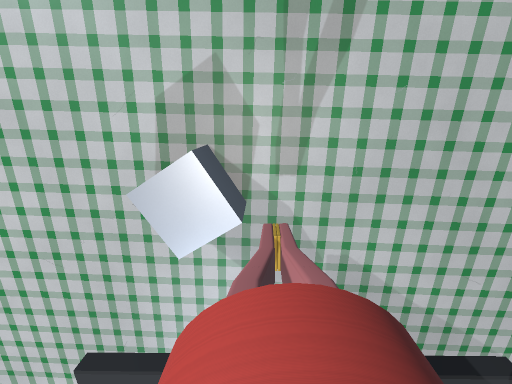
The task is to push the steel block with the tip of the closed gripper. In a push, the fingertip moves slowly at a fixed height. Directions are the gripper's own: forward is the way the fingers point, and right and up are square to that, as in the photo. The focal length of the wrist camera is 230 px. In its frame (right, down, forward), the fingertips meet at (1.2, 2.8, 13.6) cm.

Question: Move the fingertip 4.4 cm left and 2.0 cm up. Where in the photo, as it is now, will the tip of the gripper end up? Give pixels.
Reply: (199, 208)

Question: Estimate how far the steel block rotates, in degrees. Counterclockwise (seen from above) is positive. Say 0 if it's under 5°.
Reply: 15

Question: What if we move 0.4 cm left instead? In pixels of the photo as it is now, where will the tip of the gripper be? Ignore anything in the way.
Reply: (268, 239)
